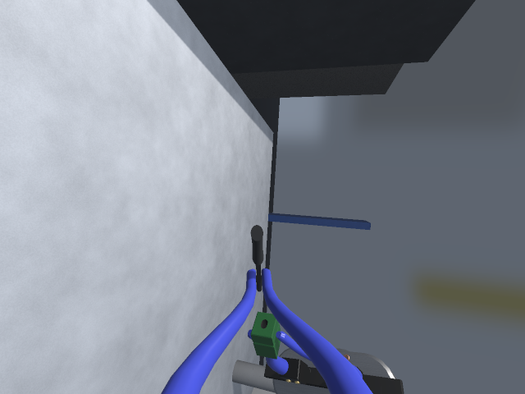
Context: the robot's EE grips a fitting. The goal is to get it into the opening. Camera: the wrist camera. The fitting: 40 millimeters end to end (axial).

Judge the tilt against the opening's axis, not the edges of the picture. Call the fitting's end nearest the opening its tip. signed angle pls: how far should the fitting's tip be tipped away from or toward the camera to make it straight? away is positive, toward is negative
-3°
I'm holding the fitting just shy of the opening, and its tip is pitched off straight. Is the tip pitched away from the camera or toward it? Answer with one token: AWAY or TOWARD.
AWAY
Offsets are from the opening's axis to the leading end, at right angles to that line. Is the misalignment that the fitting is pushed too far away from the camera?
Yes
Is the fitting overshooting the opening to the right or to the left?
right
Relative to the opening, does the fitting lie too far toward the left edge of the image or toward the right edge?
It lies too far toward the right edge.
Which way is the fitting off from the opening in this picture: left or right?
right
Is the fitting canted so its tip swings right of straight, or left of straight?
Left
